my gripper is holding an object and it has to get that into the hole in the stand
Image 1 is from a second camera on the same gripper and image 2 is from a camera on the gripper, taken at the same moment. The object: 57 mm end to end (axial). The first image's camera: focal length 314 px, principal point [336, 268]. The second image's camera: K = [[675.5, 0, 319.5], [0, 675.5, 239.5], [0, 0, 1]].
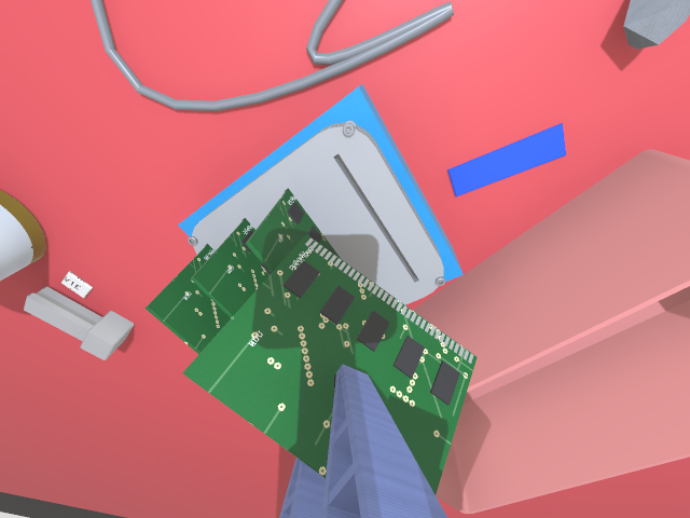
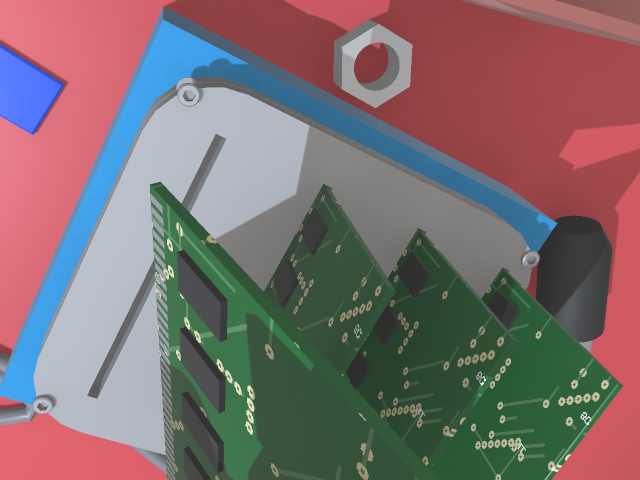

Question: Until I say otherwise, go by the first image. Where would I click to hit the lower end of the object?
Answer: [390, 295]
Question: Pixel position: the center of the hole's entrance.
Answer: [380, 224]
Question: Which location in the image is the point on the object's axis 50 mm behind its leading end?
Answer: [313, 433]
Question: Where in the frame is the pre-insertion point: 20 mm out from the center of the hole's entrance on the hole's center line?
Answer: [380, 245]
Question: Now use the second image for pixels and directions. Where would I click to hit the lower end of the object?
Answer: [164, 364]
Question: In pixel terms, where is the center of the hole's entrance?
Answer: [152, 275]
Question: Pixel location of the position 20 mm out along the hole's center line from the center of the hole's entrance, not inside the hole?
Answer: [150, 318]
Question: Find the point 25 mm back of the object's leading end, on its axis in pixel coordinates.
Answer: [240, 473]
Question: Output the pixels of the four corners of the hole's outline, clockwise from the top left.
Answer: [214, 136], [225, 141], [98, 397], [87, 394]
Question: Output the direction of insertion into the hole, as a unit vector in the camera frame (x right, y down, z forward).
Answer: [-0.20, -0.40, 0.89]
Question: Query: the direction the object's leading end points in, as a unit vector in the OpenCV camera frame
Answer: [-0.59, -0.53, 0.61]
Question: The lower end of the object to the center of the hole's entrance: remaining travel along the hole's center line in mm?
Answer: 46 mm
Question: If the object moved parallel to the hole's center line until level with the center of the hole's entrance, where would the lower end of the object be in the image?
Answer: [164, 250]
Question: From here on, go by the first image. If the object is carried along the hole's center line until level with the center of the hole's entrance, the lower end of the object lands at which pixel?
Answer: [388, 236]
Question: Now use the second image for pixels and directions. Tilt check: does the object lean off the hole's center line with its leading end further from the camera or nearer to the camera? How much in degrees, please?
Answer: Nearer, 12°
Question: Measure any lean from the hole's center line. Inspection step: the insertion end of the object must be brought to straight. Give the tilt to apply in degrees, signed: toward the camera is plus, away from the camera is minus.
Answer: -12°
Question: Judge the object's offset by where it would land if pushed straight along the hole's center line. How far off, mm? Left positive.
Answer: -3 mm
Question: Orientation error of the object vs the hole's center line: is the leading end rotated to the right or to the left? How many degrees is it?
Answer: Left, 26°
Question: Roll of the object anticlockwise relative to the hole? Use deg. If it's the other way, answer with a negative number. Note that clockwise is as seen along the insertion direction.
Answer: 29
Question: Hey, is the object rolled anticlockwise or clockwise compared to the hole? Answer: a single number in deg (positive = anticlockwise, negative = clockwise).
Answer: 29
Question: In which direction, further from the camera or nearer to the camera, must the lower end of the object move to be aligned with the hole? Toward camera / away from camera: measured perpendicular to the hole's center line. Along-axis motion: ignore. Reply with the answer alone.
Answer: Further
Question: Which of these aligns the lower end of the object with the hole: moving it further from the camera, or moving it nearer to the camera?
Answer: Further
